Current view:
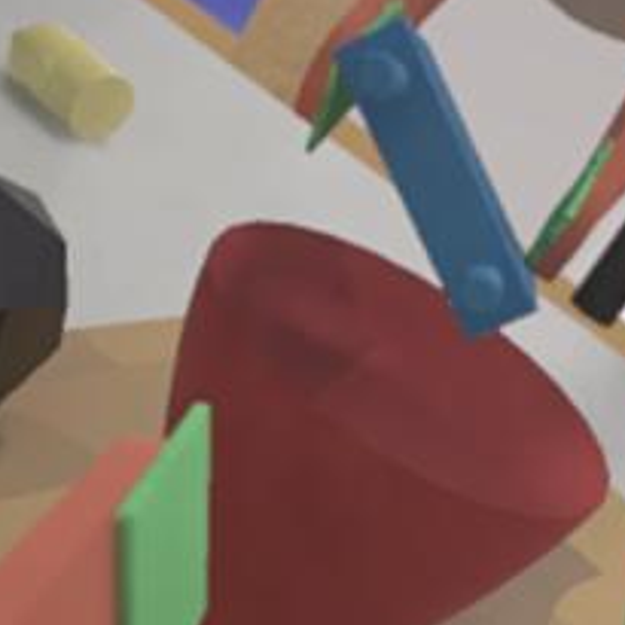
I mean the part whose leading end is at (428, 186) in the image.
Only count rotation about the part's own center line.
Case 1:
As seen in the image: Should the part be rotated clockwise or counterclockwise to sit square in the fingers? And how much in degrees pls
counterclockwise, 32°

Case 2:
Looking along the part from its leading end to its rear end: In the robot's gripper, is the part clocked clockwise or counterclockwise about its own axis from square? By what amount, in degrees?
clockwise, 32°

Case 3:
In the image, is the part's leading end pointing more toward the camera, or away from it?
toward
